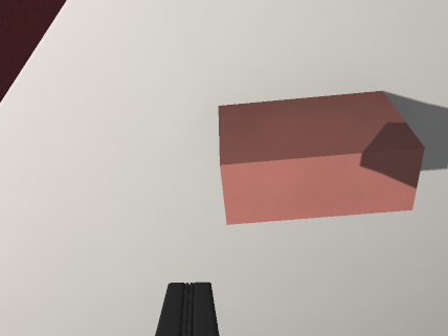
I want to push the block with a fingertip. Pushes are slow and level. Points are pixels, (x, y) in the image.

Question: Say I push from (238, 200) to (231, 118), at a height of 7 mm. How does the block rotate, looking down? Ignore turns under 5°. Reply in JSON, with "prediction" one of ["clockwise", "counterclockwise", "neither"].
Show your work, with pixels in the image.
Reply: In the image, it goes mostly up.
The center of mass is at (308, 154). Projected to the push's height, it's at (301, 131).
The push's line passes left of the center of mass.
Pushing up, left of the center of mass, turns it clockwise.
Answer: {"prediction": "clockwise"}
